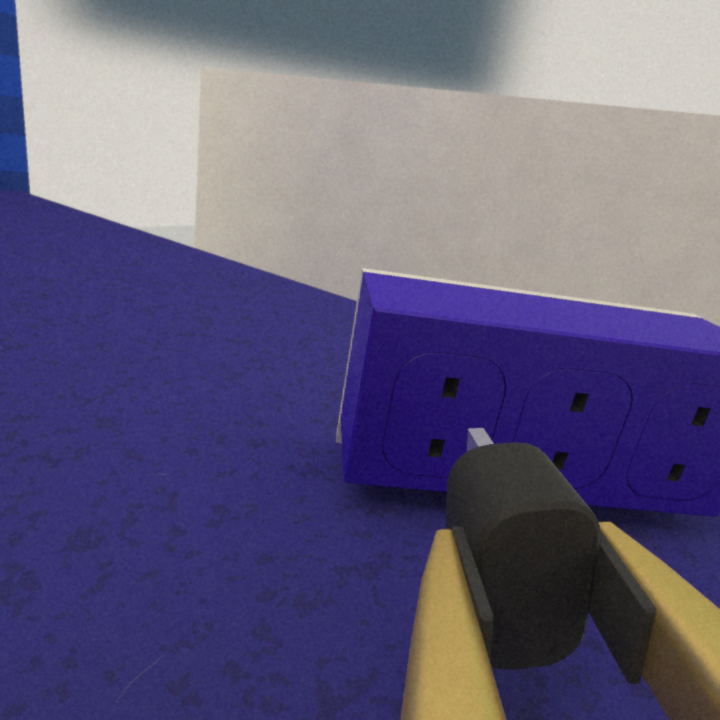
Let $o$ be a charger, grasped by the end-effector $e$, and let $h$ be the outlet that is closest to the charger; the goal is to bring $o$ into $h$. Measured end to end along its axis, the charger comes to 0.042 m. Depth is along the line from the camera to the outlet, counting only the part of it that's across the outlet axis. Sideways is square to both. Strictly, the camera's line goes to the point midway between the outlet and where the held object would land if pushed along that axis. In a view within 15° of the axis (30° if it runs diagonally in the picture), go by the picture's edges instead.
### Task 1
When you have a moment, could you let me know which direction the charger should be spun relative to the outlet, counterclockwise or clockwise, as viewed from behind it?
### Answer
Clockwise
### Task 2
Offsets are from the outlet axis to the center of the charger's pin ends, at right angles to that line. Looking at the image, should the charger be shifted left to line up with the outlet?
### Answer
Yes
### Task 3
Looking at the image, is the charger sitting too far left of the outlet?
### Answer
No
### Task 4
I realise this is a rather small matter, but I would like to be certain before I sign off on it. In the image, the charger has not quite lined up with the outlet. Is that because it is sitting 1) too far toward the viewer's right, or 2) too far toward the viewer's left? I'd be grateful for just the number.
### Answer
1
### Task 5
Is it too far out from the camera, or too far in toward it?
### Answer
Too far out from the camera, 1.7 mm.
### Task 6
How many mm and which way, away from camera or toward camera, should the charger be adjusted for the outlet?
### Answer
1.7 mm toward the camera.
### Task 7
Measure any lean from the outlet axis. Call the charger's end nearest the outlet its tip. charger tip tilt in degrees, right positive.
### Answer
-3
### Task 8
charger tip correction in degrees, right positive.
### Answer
3
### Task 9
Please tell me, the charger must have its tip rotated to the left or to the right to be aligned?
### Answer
To the right.
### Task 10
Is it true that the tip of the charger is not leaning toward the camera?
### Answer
Yes
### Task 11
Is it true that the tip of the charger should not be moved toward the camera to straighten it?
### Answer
No
